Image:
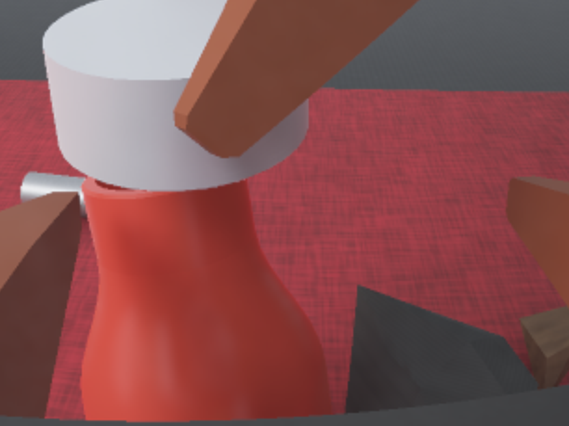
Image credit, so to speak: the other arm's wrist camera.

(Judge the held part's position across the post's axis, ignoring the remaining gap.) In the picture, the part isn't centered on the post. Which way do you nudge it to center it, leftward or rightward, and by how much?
Leftward, 5.5 mm
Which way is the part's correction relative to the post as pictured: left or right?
Left
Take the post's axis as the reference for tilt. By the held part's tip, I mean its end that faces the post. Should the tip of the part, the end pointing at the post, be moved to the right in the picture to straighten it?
Yes
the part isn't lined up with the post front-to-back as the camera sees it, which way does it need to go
back, away from the camera
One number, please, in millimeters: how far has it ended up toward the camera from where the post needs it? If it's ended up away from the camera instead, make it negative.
+38.3 mm
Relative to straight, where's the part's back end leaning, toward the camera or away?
It's leaning toward the camera.
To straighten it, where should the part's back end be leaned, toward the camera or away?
It should be leaned away from the camera.
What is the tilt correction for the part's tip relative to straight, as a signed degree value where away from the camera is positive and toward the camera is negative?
-16.1°
